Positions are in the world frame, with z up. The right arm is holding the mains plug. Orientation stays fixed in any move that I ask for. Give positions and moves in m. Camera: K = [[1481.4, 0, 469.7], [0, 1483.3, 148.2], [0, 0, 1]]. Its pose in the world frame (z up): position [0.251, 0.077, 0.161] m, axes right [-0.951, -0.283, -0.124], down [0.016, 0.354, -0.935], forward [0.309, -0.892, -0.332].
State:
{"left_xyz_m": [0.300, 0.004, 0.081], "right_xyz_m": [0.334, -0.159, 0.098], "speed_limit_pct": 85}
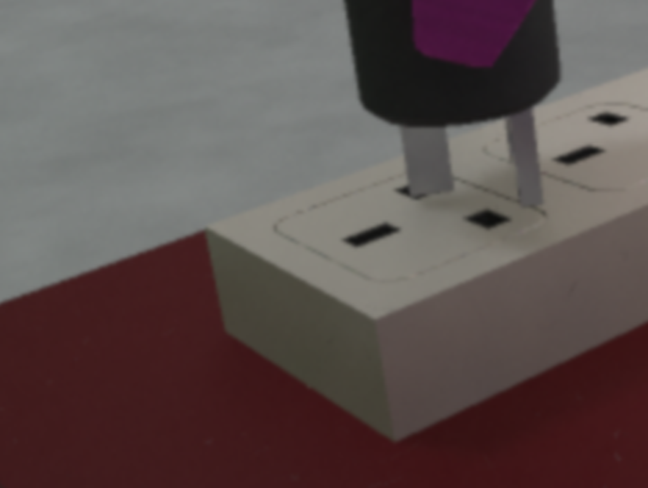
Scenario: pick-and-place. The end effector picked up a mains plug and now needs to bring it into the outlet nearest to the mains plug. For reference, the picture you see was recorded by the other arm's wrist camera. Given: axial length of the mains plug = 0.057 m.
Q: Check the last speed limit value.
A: 85%
